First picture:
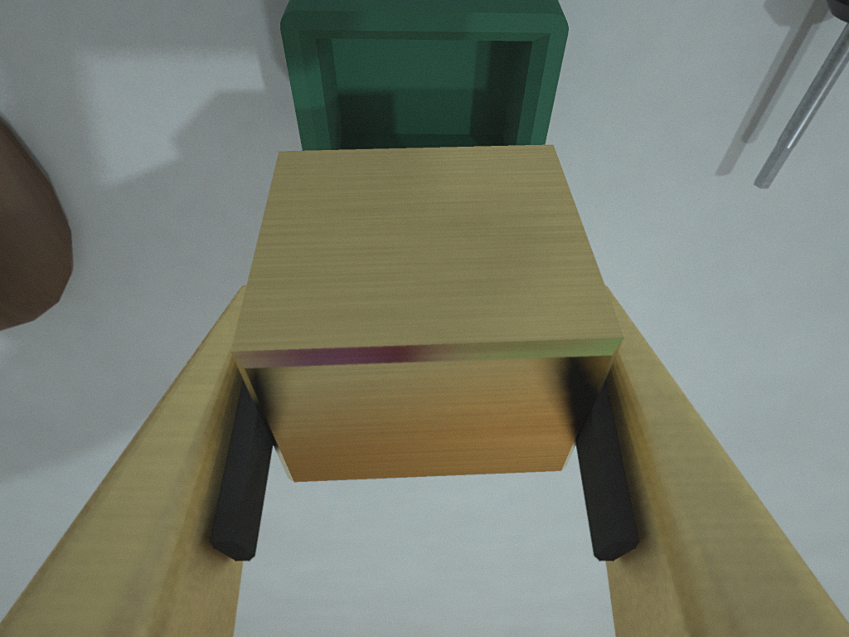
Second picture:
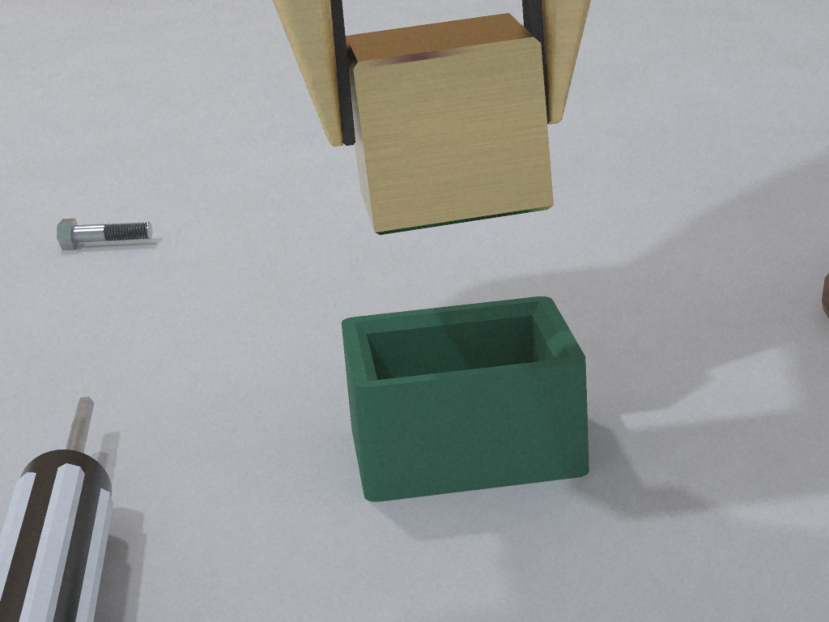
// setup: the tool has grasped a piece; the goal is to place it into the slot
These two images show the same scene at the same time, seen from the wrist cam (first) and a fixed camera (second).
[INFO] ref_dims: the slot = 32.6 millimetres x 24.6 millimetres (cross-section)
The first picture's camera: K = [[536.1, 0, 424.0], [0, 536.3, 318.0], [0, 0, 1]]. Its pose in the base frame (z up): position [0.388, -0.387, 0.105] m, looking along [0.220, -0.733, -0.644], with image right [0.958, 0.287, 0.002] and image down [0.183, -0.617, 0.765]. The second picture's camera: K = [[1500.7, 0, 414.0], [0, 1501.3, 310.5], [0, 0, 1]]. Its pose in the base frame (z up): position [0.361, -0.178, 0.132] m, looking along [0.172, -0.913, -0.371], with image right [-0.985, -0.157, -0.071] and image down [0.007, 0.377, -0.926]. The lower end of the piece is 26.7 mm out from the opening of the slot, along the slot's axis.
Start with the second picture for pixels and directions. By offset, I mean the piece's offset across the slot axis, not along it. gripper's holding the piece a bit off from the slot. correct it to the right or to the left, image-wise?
to the left

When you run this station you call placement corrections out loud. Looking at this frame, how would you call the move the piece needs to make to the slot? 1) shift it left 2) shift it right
1

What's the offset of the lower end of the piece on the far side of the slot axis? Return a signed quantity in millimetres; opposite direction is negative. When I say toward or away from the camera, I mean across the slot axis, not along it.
-0.8

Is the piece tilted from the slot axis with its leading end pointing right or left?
Right

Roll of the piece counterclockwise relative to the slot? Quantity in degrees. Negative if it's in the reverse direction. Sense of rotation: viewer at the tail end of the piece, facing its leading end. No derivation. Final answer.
+1

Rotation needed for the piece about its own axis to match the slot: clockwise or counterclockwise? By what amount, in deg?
Clockwise, 1 degree

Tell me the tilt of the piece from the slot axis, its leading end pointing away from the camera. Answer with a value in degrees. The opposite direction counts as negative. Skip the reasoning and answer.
+1
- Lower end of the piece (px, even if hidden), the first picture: (417,222)
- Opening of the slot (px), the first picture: (423,122)
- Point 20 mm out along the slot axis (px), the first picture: (423,197)
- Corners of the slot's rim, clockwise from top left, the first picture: (314,44), (534,47), (511,185), (333,183)
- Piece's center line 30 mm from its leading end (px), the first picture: (429,424)
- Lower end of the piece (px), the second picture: (454,203)
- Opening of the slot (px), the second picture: (458,339)
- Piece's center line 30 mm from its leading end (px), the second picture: (436,38)
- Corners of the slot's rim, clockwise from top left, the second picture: (365,324), (531,305), (557,354), (377,375)
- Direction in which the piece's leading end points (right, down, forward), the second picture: [0.11, 0.92, 0.38]
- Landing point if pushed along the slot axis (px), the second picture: (463,340)
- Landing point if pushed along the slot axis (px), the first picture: (418,117)
